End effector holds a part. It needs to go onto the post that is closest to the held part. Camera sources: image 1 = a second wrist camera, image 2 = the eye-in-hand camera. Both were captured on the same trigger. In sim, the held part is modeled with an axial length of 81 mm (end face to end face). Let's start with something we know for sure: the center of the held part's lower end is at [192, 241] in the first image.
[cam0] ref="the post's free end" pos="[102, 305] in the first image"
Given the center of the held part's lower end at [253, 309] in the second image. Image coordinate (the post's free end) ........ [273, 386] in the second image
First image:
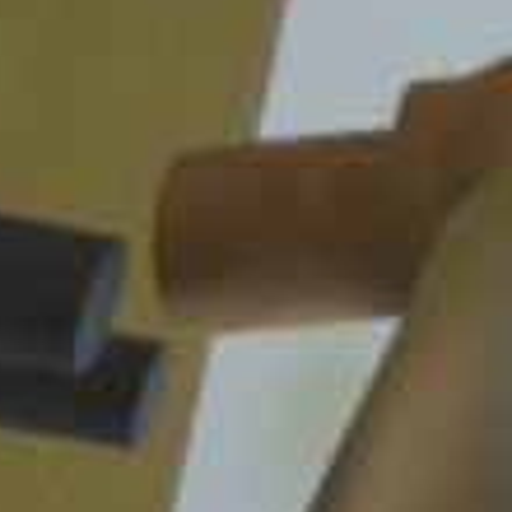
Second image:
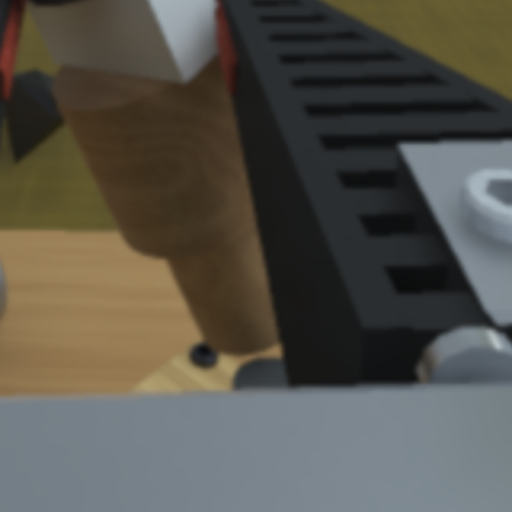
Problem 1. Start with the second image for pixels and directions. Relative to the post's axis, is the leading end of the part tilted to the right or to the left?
Right
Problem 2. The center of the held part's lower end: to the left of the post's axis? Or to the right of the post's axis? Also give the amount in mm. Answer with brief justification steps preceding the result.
Leading end at [253, 309], post at [273, 386]
Gap along the axis ≈ 3.8 mm
Pushed straight on, it lands at [253, 332]
Its miss has a component of 20.6 px to the left
Scale that way ≈ 7.2 px/mm
Offset = 20.6 / 7.2 = 2.9 mm
Final answer: 2.9 mm left
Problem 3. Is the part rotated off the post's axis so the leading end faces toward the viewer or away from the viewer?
Away
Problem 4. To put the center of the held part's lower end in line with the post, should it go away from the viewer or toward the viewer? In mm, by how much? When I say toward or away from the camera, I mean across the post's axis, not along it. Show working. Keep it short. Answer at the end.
The second image: leading end at [253, 309], post at [273, 386]
The first image: leading end at [192, 241], post at [102, 305]
Let g be the gap along the axis, d the offset away from the second image's camera, and s the offset to the right in the second image
s ≈ -2.9 mm
In the second image it looks 9.5 mm out along the axis: 0.75 g + 0.66 d + 0.01 s = 9.5
In the first image it looks 5.4 mm out along the axis: 0.98 g + 0.2 d + 0.09 s = 5.4
Solving: g = 3.7 mm, d = 10.3 mm
Final answer: 10.3 mm toward
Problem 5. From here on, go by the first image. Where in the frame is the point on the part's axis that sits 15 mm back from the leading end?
[360, 225]
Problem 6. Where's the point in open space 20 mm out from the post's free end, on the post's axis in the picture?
[348, 353]
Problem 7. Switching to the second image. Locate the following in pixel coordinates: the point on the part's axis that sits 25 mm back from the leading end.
[190, 170]
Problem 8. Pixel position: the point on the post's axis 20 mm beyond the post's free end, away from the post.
[275, 254]
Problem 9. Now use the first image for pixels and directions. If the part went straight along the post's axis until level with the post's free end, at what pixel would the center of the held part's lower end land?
[149, 232]
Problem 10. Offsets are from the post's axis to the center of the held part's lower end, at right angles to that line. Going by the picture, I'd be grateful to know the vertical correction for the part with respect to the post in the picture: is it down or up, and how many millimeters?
Down, 6.6 mm
